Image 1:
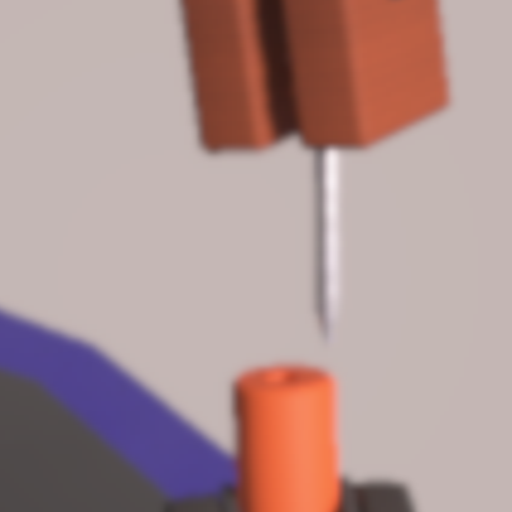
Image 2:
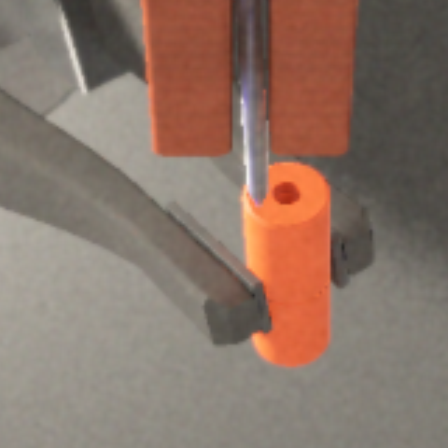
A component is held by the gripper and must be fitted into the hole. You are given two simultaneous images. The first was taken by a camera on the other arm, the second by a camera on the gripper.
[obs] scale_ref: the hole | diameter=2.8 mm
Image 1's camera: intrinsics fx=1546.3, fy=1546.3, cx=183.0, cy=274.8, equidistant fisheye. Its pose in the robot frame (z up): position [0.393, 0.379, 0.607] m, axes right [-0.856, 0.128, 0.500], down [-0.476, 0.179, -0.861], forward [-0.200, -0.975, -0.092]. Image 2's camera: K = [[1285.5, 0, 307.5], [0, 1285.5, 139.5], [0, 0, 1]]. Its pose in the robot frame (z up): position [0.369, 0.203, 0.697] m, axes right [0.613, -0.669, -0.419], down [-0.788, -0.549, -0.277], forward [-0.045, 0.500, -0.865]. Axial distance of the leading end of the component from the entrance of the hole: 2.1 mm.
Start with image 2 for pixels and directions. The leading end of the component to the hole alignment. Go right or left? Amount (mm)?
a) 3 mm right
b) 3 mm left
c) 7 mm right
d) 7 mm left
a
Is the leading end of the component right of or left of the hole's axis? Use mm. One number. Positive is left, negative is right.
3
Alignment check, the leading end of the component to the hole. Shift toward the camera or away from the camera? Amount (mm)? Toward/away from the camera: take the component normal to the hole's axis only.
Away, 3 mm
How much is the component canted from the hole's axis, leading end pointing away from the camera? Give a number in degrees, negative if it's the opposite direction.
5
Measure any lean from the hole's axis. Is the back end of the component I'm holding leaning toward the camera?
Yes.
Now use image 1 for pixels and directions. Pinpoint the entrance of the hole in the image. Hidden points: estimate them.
[282, 376]
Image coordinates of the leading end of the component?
[328, 344]
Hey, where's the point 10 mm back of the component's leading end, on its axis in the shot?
[327, 219]
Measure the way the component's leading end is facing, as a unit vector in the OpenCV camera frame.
[0.01, 0.99, 0.11]
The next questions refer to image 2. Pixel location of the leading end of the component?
[259, 206]
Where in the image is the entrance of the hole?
[286, 193]
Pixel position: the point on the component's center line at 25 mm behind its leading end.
[248, 20]
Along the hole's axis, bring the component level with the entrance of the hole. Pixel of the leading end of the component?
[260, 221]
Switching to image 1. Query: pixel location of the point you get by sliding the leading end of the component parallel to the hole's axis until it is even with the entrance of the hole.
[329, 369]
